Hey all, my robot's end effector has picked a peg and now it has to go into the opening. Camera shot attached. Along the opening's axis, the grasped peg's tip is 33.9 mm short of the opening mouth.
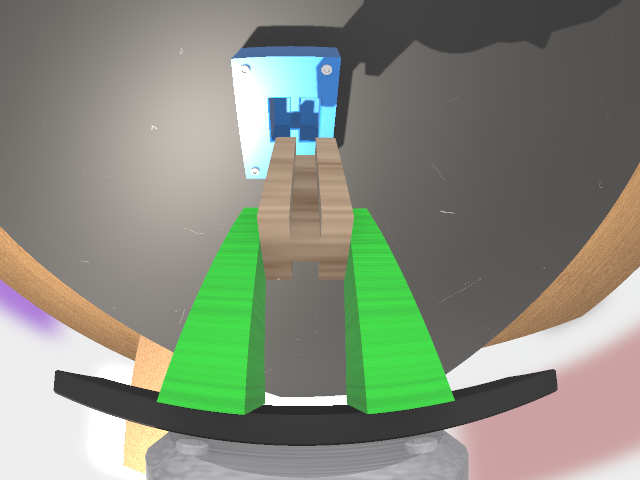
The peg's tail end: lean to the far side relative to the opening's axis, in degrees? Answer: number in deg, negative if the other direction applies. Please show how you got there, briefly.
If it were straight, the peg would be seen about 36° from end-on
It's seen about 26° from end-on
Its tail end leans 36 - 26 = 10° to the near side, so its tip points to the far side
So: -10
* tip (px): [305, 163]
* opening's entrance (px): [294, 120]
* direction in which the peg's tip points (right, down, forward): [-0.04, -0.67, 0.74]
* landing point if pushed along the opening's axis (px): [306, 120]
